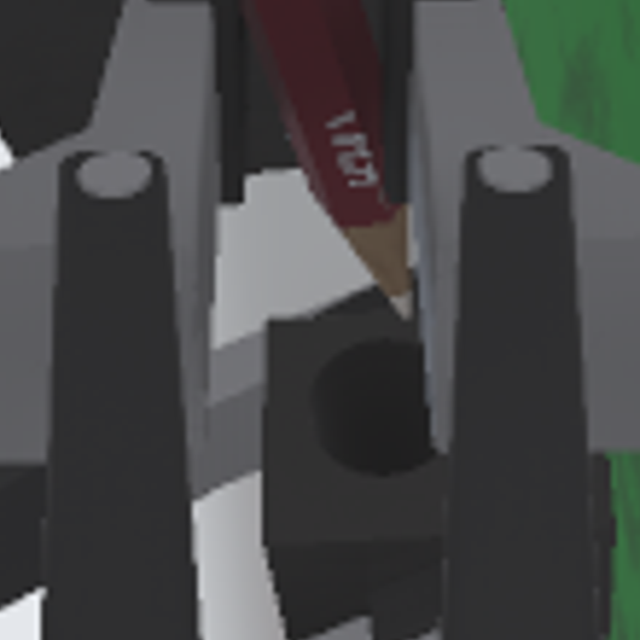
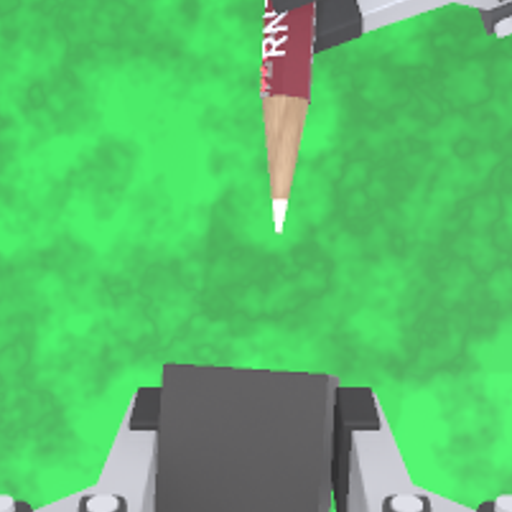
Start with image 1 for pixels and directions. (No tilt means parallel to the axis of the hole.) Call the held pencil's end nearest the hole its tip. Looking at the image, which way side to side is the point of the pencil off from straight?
Right
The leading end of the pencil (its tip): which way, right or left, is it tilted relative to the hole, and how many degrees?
Right, 7°
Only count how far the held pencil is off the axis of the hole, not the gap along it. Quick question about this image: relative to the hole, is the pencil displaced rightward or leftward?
It's displaced rightward.
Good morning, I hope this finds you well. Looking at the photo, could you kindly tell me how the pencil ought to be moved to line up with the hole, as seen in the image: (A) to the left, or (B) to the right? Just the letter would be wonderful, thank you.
A
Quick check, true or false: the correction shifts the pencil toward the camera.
False
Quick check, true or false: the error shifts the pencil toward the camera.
True
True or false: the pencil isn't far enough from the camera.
True
